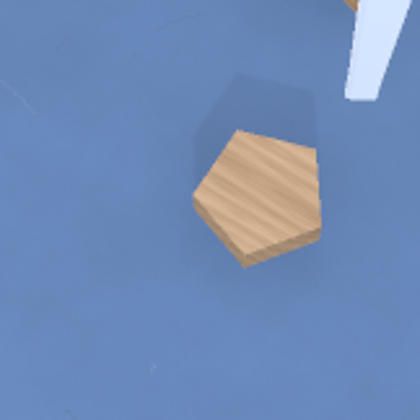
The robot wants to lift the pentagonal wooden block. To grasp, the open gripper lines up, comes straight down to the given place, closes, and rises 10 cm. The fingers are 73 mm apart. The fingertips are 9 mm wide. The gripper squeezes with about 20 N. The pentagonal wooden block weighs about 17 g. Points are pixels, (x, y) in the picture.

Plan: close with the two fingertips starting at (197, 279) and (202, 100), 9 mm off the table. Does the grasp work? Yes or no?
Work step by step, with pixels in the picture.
Way in: clear.
The fingers overlap it by 8 mm from their tips.
They only catch its edge, so the first finger pushes it aside.
Answer: No
